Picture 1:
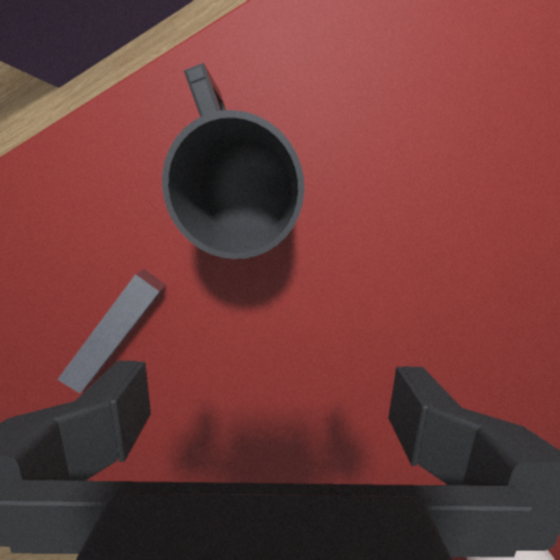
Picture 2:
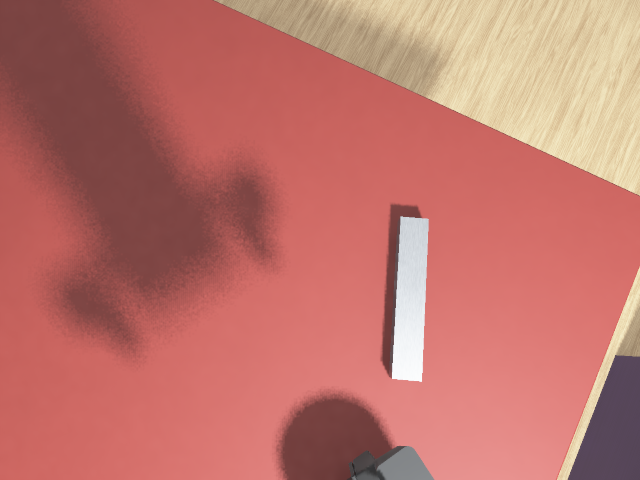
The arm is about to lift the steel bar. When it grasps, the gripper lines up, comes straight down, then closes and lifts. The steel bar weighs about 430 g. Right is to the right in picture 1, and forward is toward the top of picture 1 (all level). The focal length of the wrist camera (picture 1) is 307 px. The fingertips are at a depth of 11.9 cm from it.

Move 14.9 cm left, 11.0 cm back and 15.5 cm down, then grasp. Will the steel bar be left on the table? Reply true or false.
true
